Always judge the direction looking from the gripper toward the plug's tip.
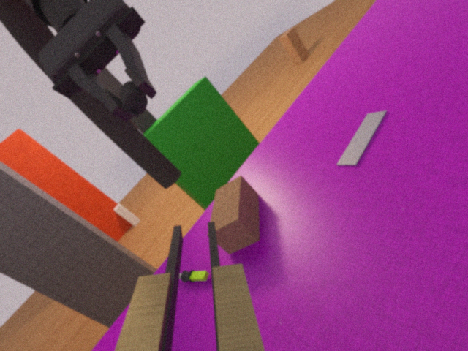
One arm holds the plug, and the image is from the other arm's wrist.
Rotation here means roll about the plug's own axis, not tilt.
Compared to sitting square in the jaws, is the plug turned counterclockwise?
no
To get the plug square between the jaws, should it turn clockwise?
no
